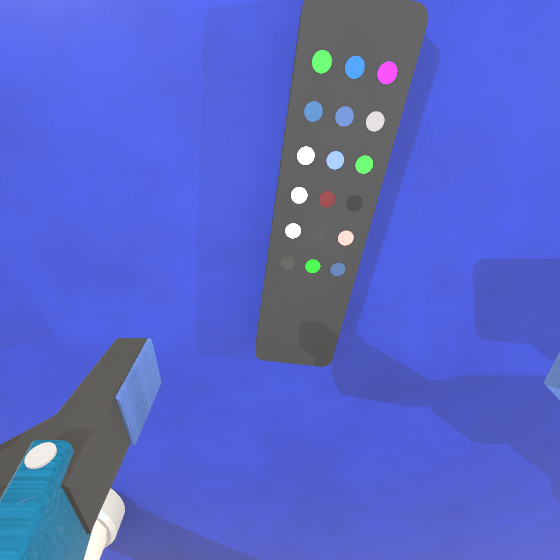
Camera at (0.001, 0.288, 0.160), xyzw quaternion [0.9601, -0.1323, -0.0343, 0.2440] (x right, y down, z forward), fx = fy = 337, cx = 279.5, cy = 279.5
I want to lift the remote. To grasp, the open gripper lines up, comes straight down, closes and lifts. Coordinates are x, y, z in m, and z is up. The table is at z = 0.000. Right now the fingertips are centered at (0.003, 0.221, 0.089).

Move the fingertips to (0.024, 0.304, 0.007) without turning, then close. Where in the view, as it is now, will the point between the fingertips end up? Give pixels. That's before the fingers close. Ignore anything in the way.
(330, 32)

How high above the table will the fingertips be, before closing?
0.007 m

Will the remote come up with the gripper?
Yes
